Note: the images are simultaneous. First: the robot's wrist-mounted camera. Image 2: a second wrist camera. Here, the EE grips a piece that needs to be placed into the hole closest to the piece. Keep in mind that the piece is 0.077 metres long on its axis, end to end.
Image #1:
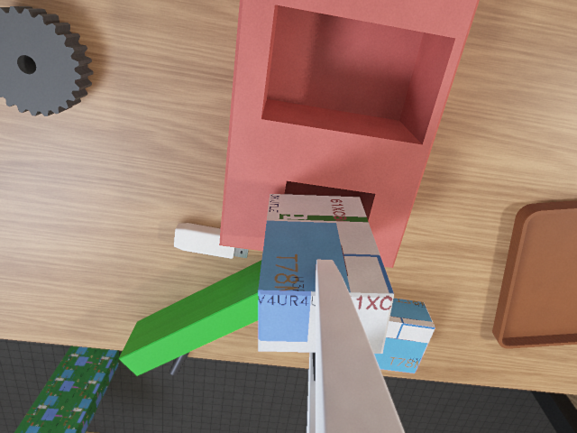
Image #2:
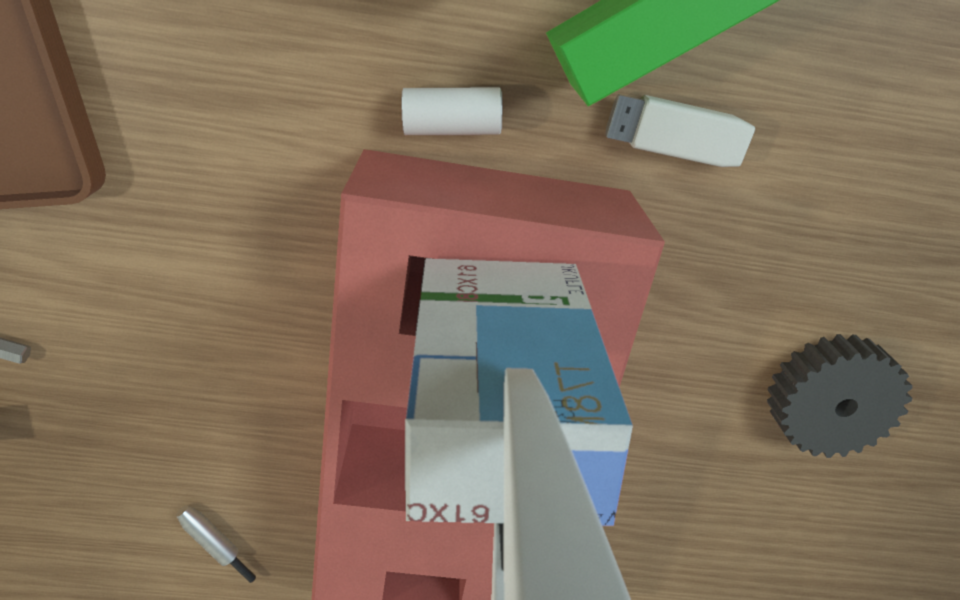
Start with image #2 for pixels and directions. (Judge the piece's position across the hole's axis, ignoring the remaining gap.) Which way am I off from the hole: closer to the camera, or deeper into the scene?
Closer to the camera.
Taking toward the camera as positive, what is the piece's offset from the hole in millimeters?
2.4 mm
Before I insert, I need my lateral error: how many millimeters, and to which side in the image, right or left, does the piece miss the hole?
6.8 mm, right
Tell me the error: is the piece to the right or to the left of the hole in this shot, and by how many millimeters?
To the right, 6.8 millimeters
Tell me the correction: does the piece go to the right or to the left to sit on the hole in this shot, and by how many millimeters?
To the left, 6.8 millimeters
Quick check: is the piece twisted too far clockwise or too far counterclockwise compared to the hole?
counterclockwise
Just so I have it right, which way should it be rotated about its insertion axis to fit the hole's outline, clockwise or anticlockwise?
Clockwise
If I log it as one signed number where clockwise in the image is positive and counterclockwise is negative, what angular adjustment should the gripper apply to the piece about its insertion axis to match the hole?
7°
